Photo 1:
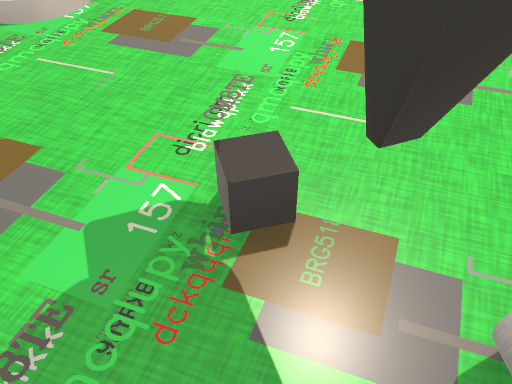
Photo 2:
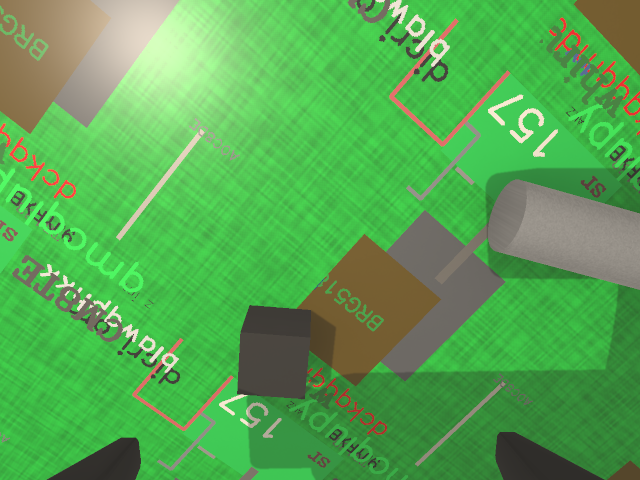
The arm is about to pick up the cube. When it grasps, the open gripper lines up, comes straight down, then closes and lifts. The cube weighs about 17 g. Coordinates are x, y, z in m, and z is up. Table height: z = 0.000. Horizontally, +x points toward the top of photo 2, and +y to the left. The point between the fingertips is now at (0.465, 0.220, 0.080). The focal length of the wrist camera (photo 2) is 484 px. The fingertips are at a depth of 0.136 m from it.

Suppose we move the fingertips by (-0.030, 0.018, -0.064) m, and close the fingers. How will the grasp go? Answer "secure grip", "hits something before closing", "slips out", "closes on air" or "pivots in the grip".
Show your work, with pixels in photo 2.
Open fingertips: (157, 409) and (393, 406)
Their height above the table: 0.016 m
Way in: clear.
Between the pads: nothing. They close 0.007 m to the side of it.
Answer: closes on air
